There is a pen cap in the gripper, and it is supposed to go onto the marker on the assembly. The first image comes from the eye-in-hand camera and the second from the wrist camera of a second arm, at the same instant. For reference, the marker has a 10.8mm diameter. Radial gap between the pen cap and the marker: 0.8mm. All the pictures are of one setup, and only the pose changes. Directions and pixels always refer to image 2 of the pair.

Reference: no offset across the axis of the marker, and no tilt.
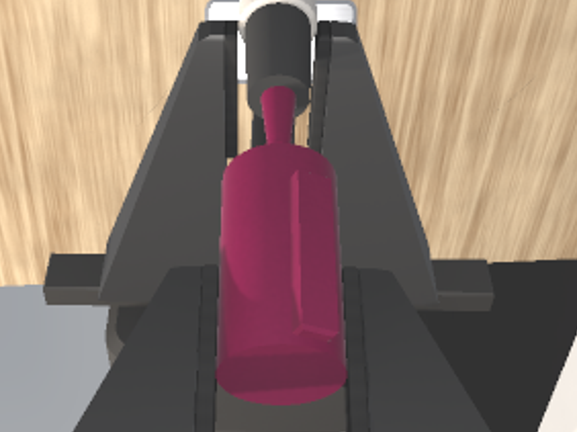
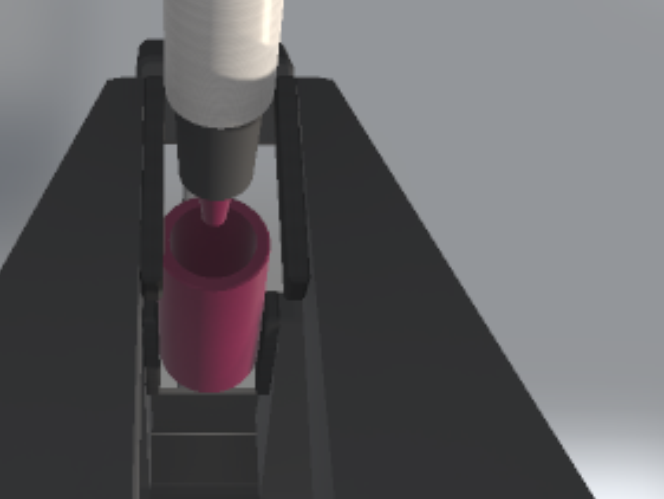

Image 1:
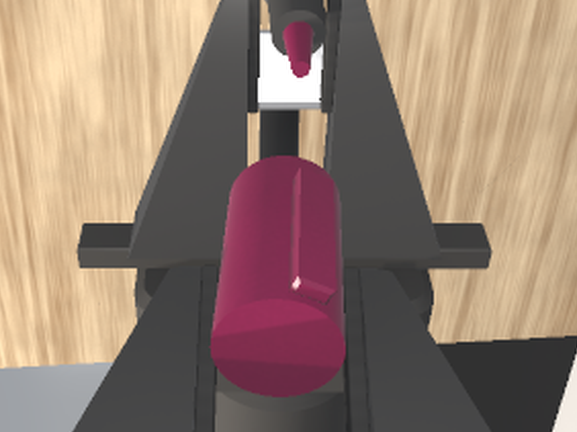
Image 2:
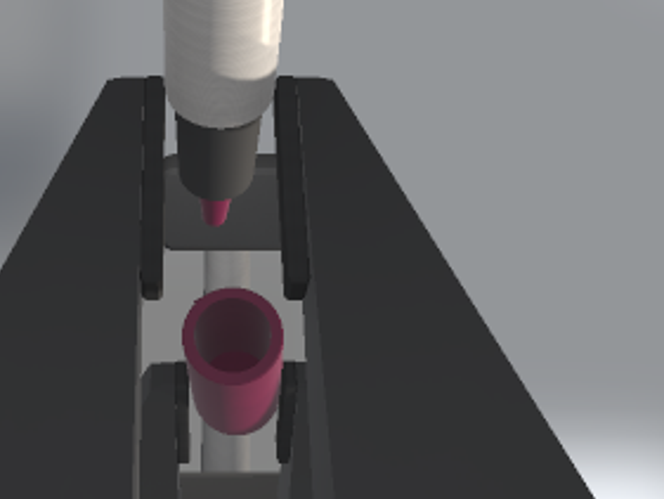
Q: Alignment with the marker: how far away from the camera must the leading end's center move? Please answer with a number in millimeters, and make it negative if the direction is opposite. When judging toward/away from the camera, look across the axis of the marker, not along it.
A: 1
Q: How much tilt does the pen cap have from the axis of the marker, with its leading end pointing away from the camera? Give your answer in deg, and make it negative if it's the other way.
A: -10
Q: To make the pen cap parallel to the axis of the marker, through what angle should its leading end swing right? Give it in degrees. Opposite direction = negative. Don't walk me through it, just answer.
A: 3
